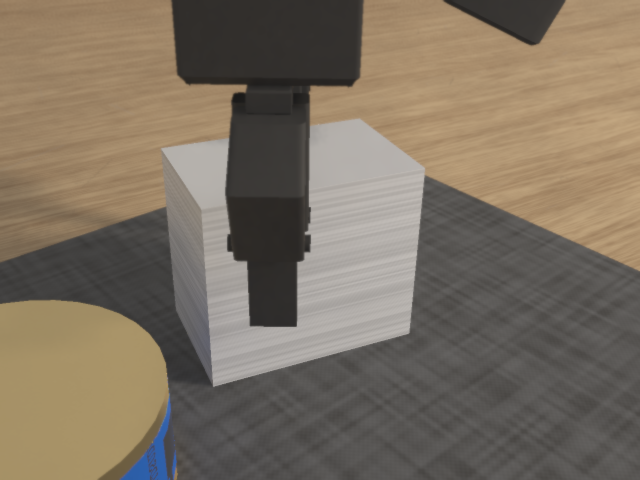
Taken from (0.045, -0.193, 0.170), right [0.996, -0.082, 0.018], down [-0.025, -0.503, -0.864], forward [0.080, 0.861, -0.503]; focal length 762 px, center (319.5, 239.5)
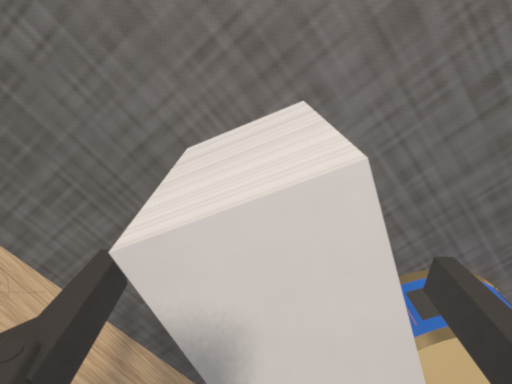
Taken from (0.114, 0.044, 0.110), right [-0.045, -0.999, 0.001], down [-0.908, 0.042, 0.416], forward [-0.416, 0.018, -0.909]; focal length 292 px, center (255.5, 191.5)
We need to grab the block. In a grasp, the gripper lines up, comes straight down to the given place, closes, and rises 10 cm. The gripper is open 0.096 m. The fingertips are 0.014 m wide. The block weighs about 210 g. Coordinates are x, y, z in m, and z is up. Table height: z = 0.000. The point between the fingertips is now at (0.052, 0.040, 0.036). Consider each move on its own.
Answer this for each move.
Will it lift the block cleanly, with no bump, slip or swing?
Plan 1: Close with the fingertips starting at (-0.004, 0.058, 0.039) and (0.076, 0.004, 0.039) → Yes.
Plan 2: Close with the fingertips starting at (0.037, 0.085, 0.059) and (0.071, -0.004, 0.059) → Yes.
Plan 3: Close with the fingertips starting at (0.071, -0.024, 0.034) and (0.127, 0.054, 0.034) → No.
